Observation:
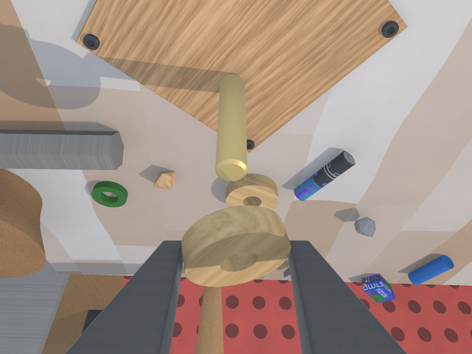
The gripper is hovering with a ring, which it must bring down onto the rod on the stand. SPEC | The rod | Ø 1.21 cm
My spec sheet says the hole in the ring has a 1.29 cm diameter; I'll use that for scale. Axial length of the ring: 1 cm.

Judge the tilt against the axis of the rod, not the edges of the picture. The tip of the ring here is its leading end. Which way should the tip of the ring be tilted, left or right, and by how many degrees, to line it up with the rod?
Right, 13 degrees
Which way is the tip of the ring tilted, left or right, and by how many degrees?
Left, 13 degrees
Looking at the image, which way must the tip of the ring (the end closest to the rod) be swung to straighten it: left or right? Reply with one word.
right
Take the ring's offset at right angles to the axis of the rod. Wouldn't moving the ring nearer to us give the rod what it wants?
Yes
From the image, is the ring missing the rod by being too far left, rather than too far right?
No
